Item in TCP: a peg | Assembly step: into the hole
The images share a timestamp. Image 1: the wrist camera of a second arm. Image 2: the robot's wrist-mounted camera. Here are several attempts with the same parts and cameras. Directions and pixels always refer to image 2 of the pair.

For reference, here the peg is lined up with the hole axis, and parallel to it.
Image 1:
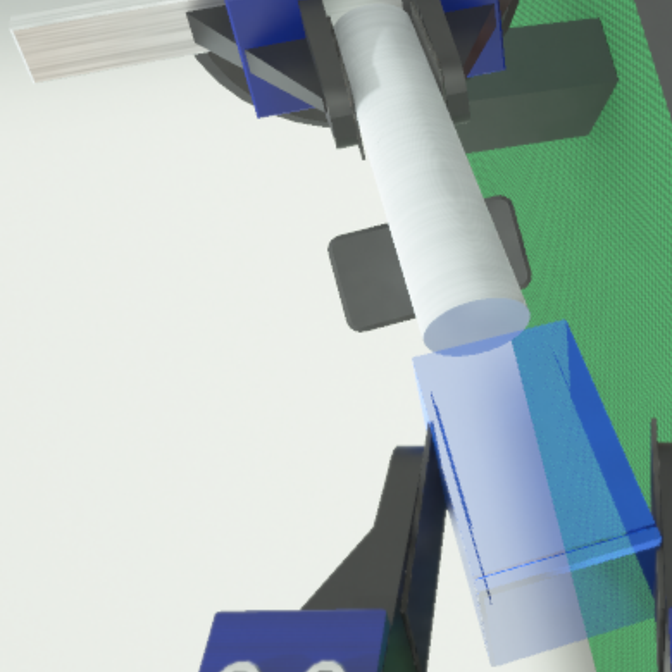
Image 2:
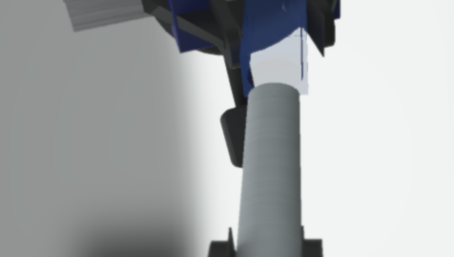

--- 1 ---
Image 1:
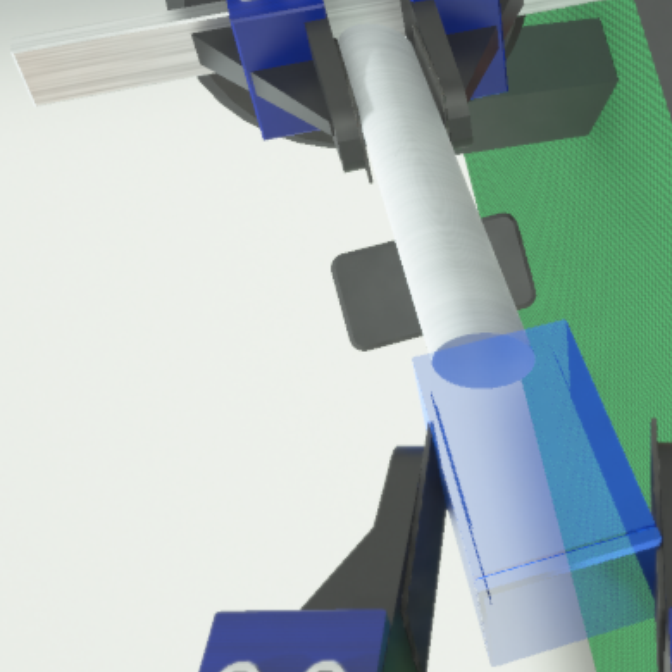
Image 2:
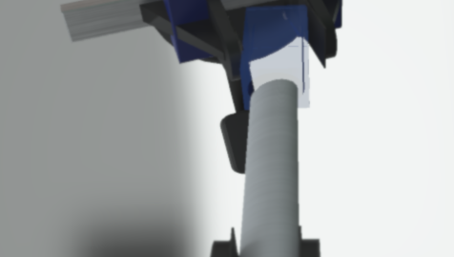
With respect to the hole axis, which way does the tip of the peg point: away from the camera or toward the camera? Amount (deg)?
0°
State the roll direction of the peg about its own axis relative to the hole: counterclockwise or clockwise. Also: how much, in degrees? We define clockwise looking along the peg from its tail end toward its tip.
counterclockwise, 30°
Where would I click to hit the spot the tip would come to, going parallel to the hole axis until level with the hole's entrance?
[274, 84]

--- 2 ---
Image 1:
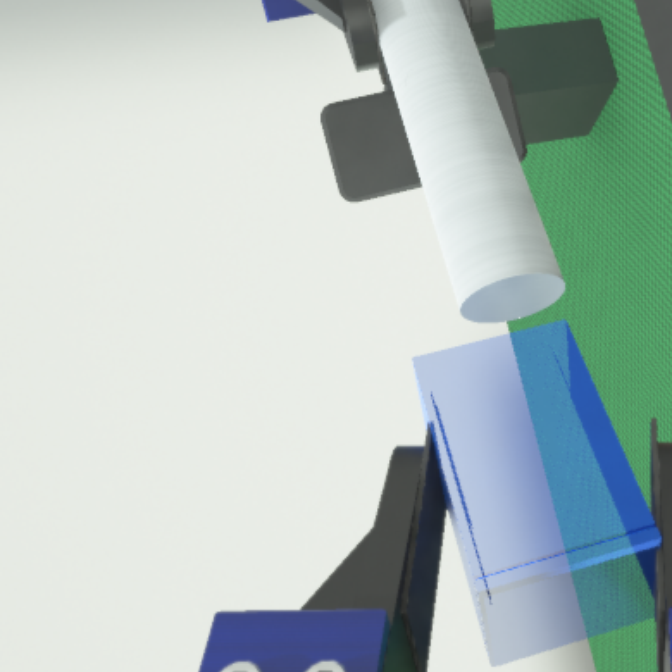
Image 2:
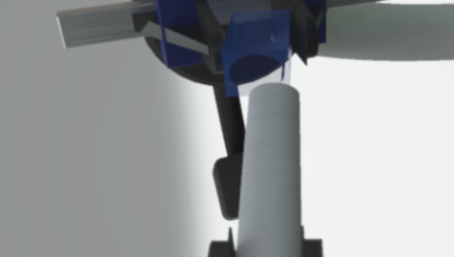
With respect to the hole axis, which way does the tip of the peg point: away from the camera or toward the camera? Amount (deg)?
toward, 11°
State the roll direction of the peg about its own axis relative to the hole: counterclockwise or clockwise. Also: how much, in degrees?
0°
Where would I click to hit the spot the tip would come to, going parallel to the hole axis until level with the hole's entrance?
[275, 78]

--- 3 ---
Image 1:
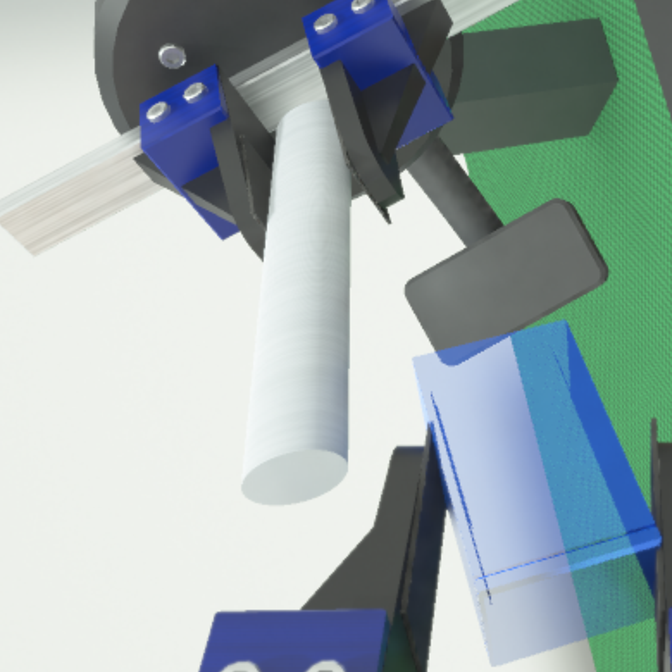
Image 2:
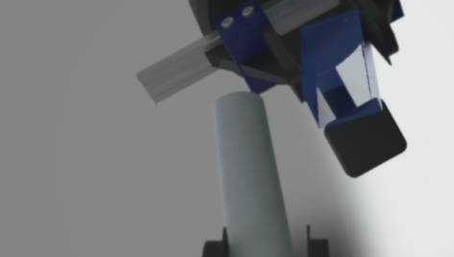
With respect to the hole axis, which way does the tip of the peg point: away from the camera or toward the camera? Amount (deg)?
away, 4°
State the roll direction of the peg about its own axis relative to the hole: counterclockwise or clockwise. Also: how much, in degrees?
clockwise, 19°
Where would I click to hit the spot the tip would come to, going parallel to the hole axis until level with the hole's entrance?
[239, 100]

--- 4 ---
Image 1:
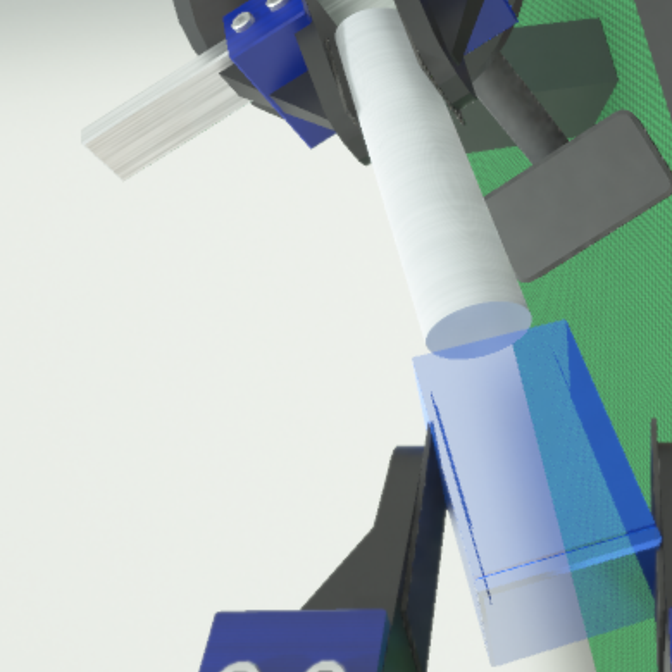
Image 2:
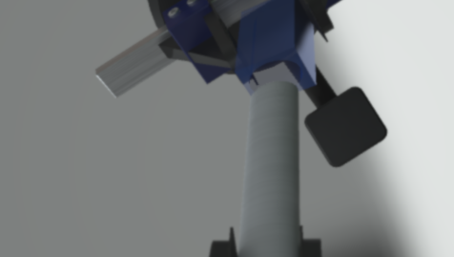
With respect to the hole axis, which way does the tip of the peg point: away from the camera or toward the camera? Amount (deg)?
0°
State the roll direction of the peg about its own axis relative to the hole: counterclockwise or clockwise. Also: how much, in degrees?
0°
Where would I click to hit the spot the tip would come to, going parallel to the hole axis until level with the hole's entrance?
[274, 75]
